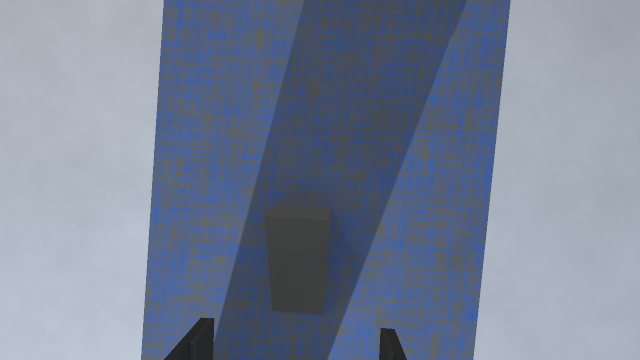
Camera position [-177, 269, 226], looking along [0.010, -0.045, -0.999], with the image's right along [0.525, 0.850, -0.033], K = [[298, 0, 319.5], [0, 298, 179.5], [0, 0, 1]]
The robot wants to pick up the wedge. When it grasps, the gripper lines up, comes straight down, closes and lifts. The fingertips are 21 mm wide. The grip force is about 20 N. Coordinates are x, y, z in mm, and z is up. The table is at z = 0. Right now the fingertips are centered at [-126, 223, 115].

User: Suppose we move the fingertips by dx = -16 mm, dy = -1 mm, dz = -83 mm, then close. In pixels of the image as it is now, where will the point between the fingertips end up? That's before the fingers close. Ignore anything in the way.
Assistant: [295, 254]

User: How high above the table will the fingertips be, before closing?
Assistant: 32 mm

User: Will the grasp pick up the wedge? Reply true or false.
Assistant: true

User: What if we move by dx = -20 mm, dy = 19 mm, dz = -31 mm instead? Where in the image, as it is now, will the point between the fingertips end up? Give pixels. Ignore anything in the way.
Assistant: [314, 255]

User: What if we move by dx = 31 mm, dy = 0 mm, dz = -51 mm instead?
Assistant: [335, 342]
